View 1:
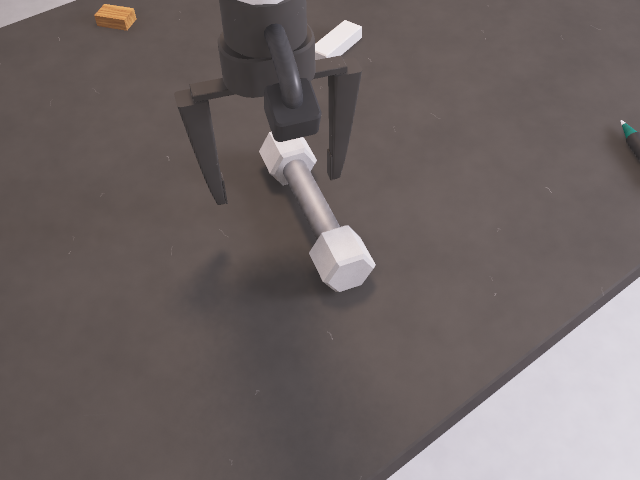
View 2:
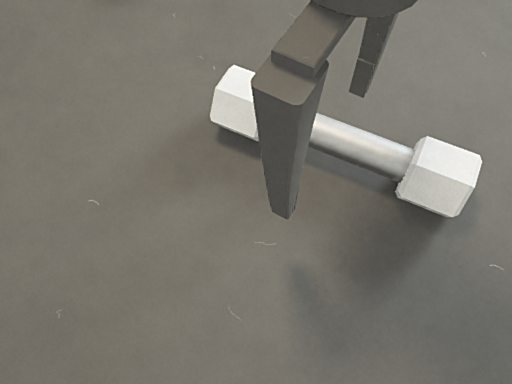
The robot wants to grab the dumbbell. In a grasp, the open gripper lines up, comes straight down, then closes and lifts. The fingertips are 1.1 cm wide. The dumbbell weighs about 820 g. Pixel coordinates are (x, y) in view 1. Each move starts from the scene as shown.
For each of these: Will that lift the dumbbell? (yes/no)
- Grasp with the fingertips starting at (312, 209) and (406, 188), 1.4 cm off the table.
no
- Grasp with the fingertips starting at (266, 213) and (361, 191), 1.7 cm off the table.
yes
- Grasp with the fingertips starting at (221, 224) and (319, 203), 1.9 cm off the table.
no
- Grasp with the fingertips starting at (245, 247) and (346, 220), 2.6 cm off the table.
no
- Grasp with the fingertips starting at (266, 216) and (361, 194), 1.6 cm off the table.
yes
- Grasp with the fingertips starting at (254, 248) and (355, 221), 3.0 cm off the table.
no
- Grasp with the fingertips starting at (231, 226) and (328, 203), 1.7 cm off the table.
yes
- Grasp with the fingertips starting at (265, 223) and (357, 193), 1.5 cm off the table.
yes
